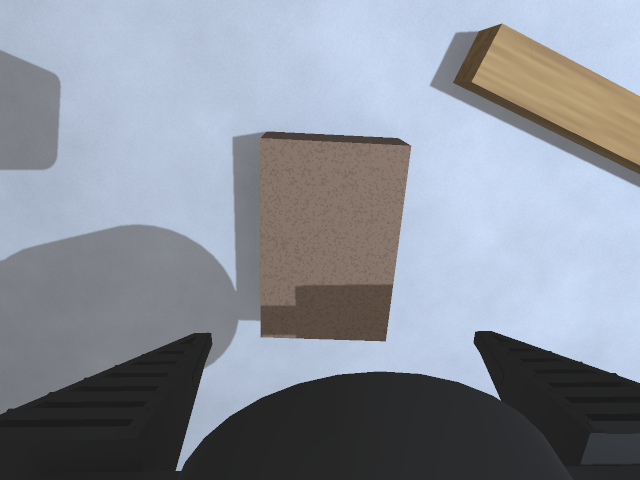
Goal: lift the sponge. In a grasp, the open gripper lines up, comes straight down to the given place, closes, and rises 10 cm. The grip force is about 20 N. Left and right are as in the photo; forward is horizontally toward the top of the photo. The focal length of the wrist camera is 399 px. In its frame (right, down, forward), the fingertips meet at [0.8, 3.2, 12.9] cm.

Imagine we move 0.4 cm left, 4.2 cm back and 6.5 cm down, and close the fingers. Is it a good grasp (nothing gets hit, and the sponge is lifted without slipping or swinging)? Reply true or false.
false
